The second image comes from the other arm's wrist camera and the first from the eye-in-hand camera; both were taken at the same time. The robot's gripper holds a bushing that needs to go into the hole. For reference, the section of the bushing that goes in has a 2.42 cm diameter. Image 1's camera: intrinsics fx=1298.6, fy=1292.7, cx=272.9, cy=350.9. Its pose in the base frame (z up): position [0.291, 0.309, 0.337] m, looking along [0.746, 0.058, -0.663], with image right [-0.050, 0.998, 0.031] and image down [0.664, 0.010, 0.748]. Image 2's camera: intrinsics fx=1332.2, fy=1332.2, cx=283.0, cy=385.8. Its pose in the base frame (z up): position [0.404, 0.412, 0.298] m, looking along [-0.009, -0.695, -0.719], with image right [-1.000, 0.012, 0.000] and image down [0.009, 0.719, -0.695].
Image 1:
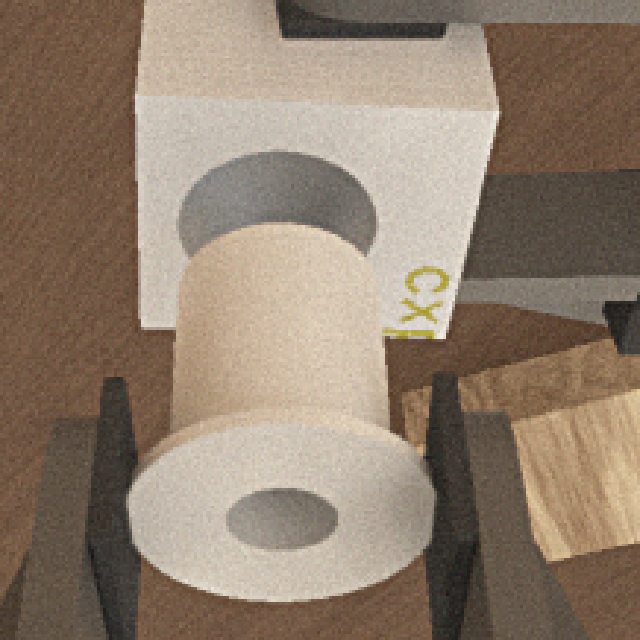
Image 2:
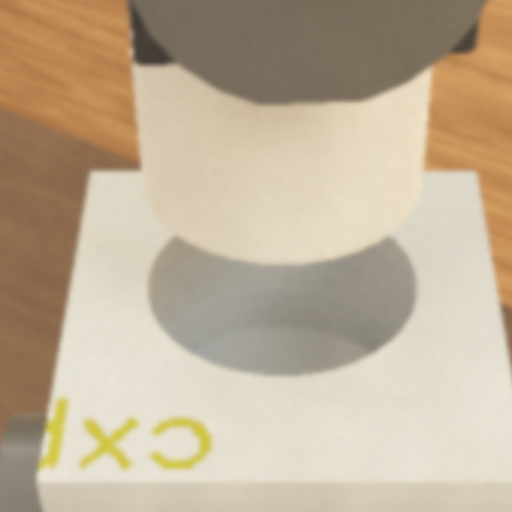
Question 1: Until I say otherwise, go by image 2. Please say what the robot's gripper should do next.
It's lined up and straight, so slide it straight in.
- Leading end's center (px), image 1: [278, 296]
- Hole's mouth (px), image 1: [277, 228]
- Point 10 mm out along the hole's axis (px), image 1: [278, 284]
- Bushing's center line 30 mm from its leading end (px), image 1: [281, 500]
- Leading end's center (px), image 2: [282, 175]
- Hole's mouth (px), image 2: [282, 282]
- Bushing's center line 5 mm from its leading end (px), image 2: [282, 126]
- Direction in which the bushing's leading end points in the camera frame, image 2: [0.00, 0.71, 0.70]
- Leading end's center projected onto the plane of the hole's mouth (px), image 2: [282, 282]
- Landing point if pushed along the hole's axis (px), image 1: [277, 228]
